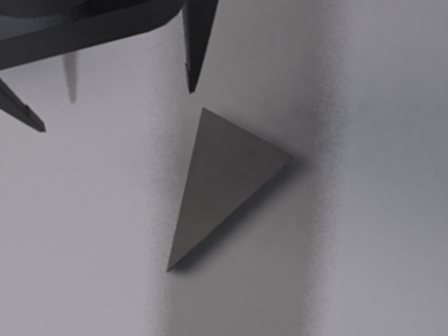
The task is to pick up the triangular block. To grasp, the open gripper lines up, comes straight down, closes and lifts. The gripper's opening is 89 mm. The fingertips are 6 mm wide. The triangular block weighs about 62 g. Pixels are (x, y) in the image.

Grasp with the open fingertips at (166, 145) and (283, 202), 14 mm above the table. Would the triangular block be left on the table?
No
